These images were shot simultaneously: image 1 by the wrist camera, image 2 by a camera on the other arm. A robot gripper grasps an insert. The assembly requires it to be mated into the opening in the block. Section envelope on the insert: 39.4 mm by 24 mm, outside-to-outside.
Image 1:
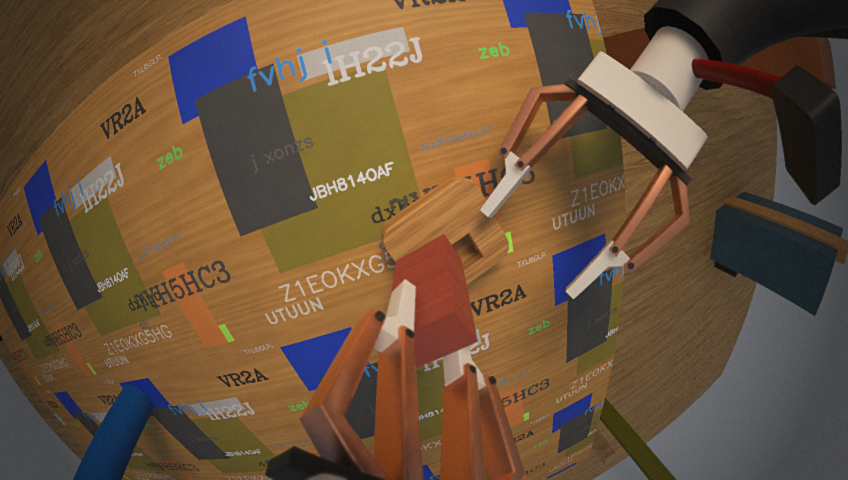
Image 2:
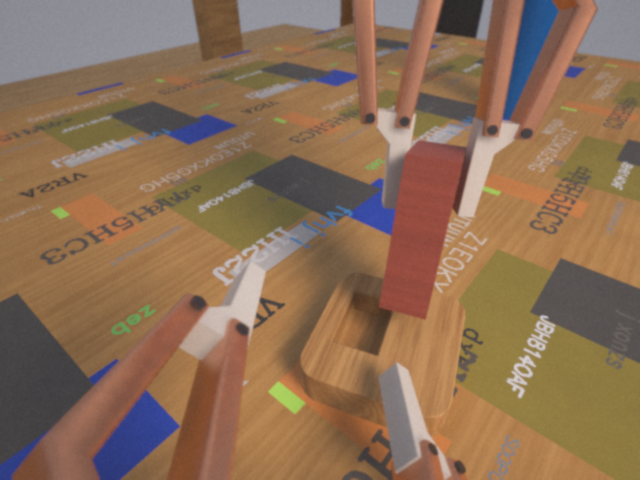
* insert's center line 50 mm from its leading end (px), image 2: (425, 209)
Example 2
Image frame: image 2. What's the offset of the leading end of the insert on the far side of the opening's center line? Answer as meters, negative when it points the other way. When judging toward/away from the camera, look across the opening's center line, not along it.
0.0122
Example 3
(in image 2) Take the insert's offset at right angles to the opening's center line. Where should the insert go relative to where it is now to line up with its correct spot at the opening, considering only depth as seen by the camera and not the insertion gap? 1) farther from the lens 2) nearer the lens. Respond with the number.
2
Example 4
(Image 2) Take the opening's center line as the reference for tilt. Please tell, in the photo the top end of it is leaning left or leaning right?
right
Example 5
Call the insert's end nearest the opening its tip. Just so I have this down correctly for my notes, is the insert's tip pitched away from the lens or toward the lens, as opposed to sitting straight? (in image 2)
Toward
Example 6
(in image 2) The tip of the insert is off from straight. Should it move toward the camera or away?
away
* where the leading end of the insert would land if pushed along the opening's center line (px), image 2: (405, 310)
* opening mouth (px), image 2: (365, 319)
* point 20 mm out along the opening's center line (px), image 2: (367, 294)
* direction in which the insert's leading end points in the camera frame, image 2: [-0.08, 0.91, 0.42]
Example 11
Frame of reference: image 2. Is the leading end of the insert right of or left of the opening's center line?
right
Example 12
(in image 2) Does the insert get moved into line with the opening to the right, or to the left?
left
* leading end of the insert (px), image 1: (428, 260)
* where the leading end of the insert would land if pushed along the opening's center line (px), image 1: (425, 254)
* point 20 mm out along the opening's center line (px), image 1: (463, 272)
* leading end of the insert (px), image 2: (408, 294)
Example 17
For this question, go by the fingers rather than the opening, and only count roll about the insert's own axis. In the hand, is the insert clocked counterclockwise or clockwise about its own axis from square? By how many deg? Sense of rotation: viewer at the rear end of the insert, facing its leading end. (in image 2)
clockwise, 17°
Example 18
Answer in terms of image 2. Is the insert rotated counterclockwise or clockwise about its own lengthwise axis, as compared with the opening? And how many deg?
0°
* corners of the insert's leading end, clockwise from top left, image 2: (394, 273), (434, 284), (425, 320), (378, 307)
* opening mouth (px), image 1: (455, 261)
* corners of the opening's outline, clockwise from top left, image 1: (425, 264), (468, 234), (483, 257), (441, 287)
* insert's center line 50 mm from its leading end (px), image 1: (430, 305)
